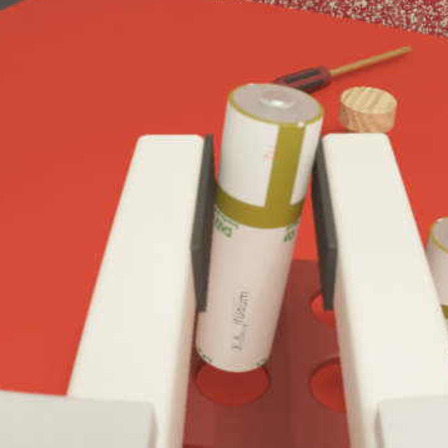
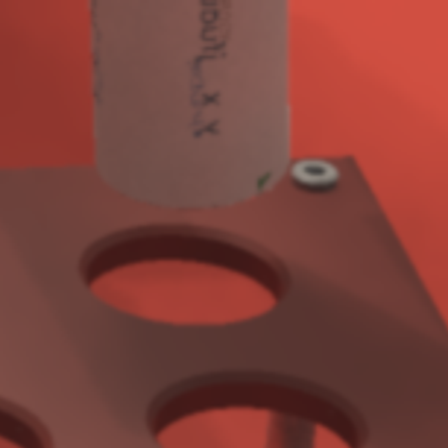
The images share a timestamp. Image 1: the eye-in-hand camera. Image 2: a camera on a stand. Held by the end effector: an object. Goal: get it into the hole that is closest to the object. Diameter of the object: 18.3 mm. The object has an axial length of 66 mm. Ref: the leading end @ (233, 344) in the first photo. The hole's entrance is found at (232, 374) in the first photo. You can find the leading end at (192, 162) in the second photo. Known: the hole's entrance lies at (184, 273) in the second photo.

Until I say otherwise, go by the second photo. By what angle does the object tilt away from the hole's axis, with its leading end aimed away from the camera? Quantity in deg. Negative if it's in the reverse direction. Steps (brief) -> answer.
Leading end at (192, 162)
10 mm back along its center line: (190, 68)
If it were straight, that would be at (199, 65)
The difference has a component of 3.2 px toward the camera
At about 4.66 px/mm, that's 3.2 / 4.66 = 0.7 mm
Its upper end leans asin(0.7 / 10) = 4° that way, so its leading end points away from the camera
=> 4
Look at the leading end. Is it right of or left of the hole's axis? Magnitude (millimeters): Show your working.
Leading end at (192, 162), hole at (184, 273)
Gap along the axis ≈ 11.7 mm
Pushed straight in, it lands at (184, 272)
Its miss has a component of 0.7 px left
Scale that way ≈ 10.5 px/mm
Offset = 0.7 / 10.5 = 0.1 mm
=> 0.1 mm left
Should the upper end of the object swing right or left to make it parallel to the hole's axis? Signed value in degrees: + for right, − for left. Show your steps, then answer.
Leading end at (192, 162)
10 mm back along its center line: (190, 68)
If it were straight, that would be at (199, 65)
The difference has a component of 9.0 px left
At about 10.76 px/mm, that's 9.0 / 10.76 = 0.8 mm
Its upper end leans asin(0.8 / 10) = 5° that way, so its leading end points right
=> 5
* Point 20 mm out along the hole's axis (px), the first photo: (233, 321)
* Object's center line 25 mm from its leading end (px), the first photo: (247, 266)
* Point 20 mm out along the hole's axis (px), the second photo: (199, 83)
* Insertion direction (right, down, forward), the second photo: [-0.10, 0.83, 0.55]
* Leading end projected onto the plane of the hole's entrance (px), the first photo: (232, 374)
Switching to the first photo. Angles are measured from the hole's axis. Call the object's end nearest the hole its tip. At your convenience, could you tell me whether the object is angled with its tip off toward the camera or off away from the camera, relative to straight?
Toward
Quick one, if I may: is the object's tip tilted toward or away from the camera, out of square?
Toward
